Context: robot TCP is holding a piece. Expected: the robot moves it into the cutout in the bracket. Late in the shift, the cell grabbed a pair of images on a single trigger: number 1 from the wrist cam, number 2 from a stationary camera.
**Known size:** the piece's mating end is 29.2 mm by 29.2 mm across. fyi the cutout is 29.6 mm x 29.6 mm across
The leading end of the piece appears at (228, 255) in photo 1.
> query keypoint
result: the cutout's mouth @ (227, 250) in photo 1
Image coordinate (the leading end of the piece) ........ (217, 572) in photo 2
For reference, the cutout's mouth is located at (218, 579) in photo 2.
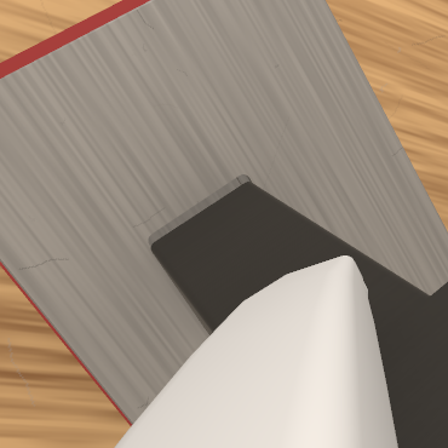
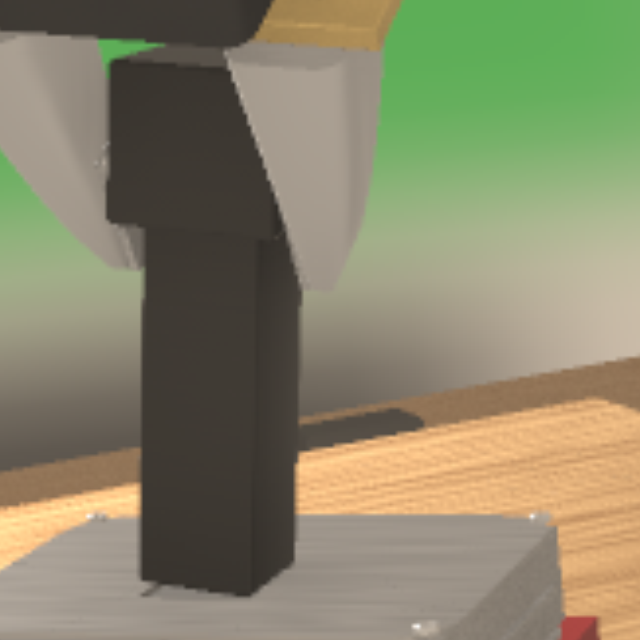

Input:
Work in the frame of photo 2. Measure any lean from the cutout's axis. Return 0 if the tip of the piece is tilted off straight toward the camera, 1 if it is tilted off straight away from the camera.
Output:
1

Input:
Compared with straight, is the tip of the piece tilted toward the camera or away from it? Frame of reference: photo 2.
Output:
The tip is tilted 4° away from the camera.
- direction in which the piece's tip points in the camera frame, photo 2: [-0.03, 0.98, 0.20]
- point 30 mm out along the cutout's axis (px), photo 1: (264, 277)
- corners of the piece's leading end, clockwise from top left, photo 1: (152, 245), (248, 182), (294, 263), (208, 327)

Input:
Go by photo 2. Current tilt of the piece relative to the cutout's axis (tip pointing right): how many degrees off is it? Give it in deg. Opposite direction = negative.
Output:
-7

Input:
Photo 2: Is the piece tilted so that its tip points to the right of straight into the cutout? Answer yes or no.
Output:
no
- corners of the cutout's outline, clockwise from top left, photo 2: (136, 597), (186, 561), (298, 562), (252, 598)
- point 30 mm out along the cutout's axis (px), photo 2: (205, 457)
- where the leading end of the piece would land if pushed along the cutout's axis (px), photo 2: (218, 580)
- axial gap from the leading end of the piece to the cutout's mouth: 2 mm
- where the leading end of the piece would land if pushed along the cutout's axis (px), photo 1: (225, 253)

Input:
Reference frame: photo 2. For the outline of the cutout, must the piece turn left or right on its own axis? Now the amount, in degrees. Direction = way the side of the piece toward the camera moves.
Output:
right, 1°
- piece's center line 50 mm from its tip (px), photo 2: (221, 369)
